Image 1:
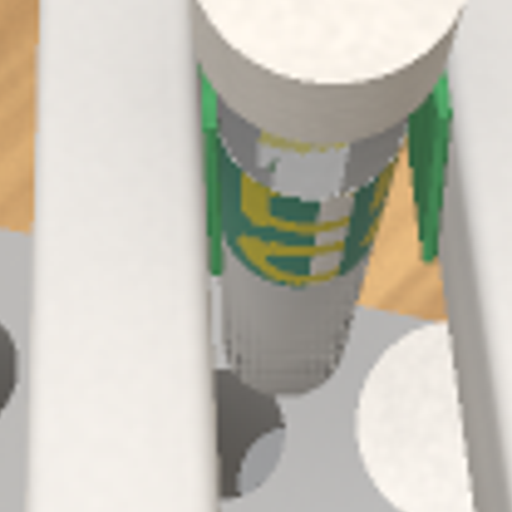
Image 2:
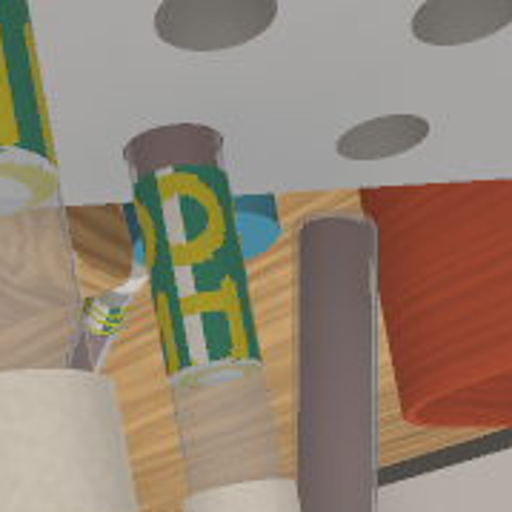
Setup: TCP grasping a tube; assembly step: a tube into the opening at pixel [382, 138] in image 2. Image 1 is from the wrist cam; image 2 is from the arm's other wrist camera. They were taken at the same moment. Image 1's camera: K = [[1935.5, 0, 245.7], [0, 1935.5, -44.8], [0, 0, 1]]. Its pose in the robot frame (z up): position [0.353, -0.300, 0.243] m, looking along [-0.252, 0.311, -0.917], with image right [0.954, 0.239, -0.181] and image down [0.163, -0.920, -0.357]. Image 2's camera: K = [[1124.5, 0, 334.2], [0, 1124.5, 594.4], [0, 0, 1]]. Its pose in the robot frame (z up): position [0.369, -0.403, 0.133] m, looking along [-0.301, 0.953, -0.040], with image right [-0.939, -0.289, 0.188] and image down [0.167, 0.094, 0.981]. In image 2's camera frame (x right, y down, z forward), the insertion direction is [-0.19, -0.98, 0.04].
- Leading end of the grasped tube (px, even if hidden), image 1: (283, 336)
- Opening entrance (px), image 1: (221, 433)
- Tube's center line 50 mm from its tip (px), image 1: (304, 168)
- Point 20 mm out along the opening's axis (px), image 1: (170, 399)
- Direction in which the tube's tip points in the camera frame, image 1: [-0.01, 0.38, 0.92]
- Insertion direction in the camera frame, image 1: [0.18, 0.36, 0.92]
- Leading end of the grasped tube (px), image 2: (334, 222)
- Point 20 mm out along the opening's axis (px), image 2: (416, 307)
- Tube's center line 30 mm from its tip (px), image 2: (334, 470)
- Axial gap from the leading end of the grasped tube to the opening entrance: 6.2 mm
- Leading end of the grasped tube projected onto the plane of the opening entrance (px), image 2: (325, 173)
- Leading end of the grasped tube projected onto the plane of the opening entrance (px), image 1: (295, 349)

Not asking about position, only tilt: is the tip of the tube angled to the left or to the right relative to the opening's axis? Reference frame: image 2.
Right

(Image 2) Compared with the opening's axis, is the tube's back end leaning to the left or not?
Yes

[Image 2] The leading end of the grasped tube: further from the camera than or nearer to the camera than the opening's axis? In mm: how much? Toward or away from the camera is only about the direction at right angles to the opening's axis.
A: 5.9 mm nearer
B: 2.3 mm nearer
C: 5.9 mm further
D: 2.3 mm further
C

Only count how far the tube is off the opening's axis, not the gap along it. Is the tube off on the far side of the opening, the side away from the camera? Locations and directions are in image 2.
Yes
